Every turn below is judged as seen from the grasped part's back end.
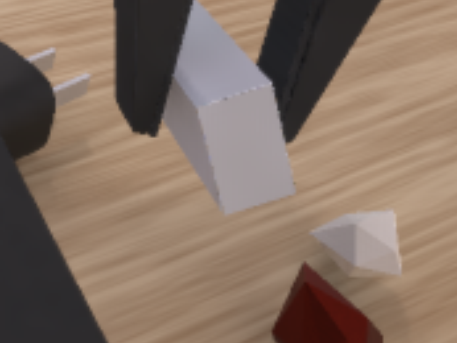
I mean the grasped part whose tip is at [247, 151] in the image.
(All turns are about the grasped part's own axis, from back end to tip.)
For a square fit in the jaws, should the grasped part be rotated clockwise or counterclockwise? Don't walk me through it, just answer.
Counterclockwise
